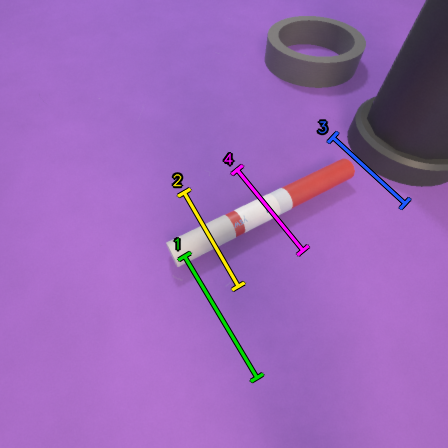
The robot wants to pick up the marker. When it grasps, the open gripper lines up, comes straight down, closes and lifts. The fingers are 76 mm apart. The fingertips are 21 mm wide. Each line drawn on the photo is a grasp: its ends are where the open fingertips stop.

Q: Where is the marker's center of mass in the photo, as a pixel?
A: (267, 207)
